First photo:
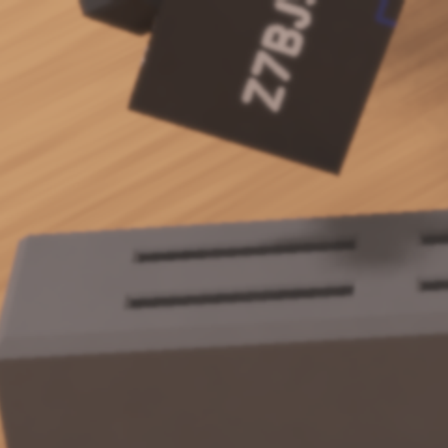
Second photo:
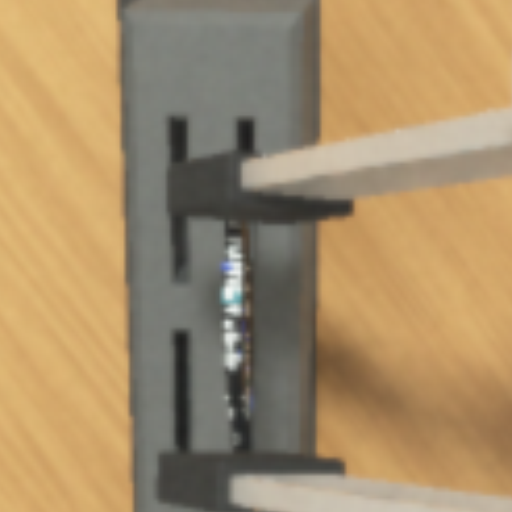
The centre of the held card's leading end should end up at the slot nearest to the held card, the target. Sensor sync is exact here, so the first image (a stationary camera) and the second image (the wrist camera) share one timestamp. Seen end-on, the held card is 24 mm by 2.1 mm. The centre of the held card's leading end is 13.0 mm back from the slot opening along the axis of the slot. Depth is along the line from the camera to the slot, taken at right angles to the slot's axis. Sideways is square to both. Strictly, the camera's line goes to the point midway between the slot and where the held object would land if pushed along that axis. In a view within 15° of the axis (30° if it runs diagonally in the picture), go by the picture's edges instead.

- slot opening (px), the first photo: (245, 248)
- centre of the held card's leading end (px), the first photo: (233, 140)
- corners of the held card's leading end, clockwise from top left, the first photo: (127, 103), (338, 169), (338, 177), (126, 110)
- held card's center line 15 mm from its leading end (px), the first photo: (277, 15)
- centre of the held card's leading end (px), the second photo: (241, 230)
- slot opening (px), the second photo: (245, 205)
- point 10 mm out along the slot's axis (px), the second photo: (236, 223)
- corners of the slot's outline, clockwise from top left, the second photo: (236, 119), (254, 120), (254, 288), (237, 287)
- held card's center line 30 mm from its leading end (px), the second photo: (236, 388)
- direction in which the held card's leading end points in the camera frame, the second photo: [-0.01, -0.70, 0.72]
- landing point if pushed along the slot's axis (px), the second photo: (252, 205)
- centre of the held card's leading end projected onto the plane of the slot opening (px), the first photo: (246, 244)

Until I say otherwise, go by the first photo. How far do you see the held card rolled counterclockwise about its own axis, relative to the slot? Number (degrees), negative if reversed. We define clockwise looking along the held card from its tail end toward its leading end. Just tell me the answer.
1

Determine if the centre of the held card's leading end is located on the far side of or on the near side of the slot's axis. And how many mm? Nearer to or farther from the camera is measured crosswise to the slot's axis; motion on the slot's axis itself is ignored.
far side, 1.0 mm

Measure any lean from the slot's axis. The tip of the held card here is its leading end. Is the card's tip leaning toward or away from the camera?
It's leaning toward the camera.

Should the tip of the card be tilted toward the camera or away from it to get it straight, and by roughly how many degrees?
Away from the camera, 3°
